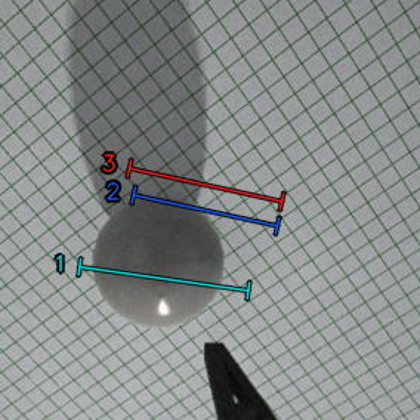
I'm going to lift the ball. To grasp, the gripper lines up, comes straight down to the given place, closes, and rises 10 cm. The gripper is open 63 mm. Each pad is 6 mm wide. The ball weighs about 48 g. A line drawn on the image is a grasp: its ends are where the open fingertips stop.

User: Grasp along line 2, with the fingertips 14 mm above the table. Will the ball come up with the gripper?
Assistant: No.
